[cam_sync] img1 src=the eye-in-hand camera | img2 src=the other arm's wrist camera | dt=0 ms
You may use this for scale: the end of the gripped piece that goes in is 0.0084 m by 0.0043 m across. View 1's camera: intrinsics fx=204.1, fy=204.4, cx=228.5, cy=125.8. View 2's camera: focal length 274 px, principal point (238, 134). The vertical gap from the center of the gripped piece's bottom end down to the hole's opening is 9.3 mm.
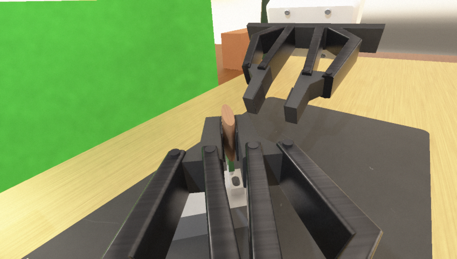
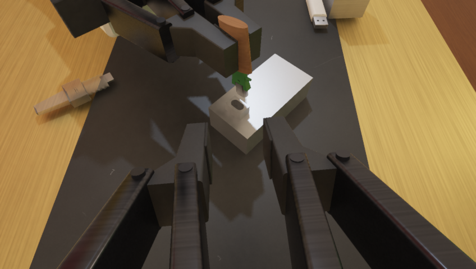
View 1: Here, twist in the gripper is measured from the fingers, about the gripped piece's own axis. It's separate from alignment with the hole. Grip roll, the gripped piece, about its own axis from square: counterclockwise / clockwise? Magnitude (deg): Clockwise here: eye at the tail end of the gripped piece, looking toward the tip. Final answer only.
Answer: counterclockwise, 6 degrees
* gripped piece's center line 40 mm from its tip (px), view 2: (234, 36)
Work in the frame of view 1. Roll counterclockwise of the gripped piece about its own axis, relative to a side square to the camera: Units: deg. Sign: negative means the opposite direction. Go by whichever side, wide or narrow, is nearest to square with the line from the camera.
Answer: 9
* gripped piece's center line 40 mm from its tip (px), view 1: (228, 125)
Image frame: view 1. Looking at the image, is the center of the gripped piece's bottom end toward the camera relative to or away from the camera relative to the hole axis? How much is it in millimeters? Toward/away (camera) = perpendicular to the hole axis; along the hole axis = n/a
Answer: away, 0.8 mm
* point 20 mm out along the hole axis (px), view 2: (237, 84)
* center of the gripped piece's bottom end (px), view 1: (230, 170)
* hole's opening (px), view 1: (235, 181)
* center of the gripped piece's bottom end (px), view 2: (242, 93)
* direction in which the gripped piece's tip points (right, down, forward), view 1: [0.03, 0.76, 0.65]
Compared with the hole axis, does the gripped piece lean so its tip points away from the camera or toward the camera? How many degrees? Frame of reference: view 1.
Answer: away, 10 degrees
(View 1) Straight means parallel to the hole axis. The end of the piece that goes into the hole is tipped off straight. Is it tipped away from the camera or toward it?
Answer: away
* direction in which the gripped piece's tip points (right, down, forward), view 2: [0.12, 0.61, 0.79]
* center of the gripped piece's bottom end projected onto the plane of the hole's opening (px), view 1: (231, 180)
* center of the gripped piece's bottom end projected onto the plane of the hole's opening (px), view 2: (242, 102)
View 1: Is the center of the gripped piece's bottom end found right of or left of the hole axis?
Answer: left
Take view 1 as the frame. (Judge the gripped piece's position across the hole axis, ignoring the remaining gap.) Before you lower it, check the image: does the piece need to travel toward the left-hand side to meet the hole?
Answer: No
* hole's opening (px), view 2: (237, 104)
